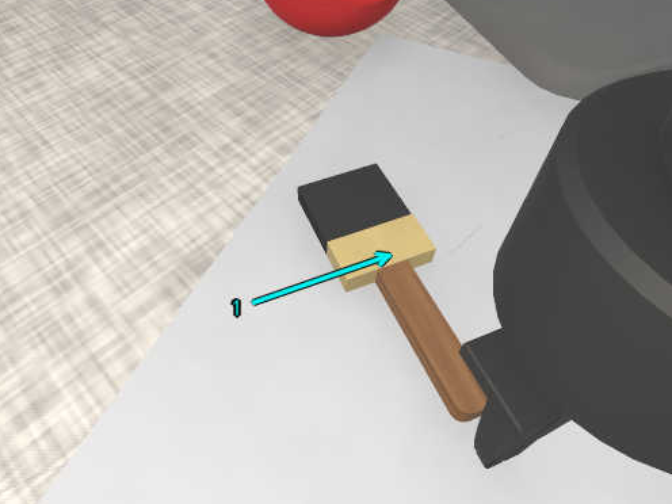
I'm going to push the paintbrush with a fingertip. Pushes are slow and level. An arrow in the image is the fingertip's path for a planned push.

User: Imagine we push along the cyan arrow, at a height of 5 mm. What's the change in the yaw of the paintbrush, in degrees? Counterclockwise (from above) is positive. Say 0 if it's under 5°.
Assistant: 0

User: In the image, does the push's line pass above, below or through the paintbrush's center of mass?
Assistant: Through it

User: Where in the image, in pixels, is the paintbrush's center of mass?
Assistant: (383, 257)

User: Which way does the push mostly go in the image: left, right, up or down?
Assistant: right

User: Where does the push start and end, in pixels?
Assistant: From (254, 302) to (388, 255)
